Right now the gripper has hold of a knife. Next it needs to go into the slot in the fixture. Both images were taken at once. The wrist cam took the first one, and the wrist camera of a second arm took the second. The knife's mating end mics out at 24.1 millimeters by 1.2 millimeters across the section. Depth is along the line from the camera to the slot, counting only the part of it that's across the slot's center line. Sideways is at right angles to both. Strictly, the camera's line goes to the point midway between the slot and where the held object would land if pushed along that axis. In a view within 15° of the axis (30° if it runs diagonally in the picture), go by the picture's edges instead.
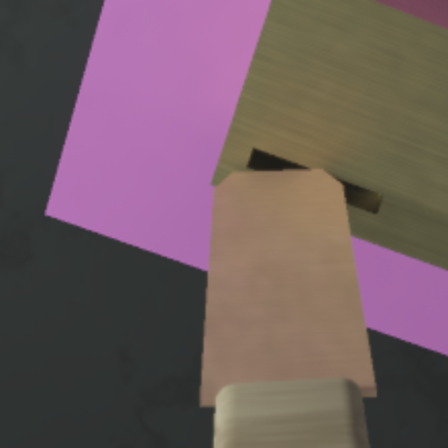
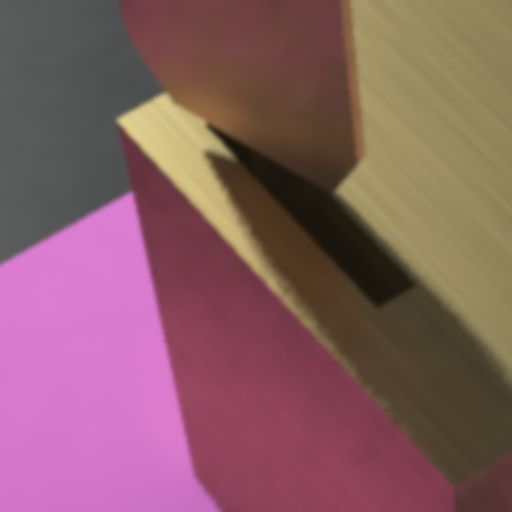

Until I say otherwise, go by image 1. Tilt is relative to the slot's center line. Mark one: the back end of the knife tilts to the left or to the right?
right
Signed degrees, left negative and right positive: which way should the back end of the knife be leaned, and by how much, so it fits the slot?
-10°
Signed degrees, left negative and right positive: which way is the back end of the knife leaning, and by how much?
+10°
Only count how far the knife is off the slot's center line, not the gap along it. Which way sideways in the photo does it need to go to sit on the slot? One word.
right
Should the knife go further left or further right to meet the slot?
right
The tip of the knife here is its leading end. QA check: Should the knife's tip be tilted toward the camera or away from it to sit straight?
The tip should be tilted 6° away from the camera.
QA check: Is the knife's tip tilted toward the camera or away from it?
The tip is tilted 6° toward the camera.
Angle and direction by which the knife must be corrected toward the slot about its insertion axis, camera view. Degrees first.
21° clockwise
